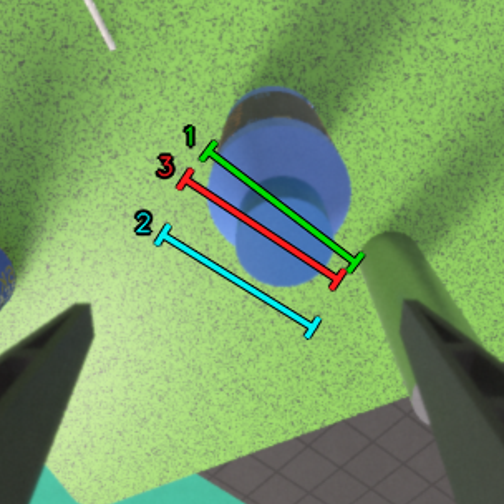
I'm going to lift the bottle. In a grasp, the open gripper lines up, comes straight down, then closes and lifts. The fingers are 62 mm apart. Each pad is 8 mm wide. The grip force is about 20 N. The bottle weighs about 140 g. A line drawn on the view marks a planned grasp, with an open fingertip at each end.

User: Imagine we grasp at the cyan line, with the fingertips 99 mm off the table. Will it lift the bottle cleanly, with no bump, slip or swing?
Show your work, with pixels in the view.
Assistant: Open fingertips: (162, 234) and (312, 327)
Way in: clear.
Between the pads: nothing. They close 10 mm to the side of it.
Answer: No.
